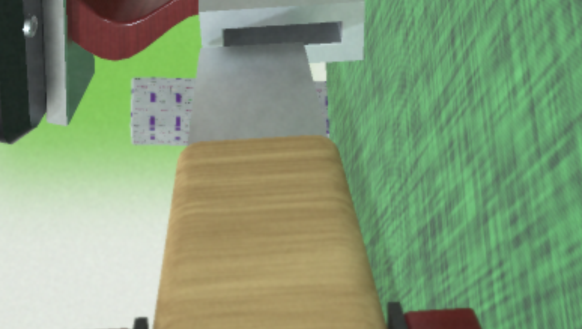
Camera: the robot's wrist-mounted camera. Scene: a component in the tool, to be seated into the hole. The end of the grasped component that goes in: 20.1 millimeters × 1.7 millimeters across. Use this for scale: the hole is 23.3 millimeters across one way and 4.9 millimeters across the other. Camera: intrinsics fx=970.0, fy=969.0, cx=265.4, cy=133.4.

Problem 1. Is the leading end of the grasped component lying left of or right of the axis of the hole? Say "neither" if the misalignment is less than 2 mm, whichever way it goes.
left
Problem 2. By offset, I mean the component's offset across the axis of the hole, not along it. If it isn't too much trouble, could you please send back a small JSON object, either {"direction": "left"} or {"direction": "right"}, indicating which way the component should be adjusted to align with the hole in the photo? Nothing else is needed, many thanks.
{"direction": "right"}
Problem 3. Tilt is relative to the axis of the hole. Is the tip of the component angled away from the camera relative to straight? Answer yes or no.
yes
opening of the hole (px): [282, 36]
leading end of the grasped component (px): [251, 47]
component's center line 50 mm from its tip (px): [257, 137]
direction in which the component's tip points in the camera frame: [-0.03, -0.35, 0.94]
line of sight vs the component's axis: 15 deg
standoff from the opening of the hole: 2.2 mm
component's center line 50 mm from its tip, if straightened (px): [267, 226]
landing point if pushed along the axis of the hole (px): [251, 40]
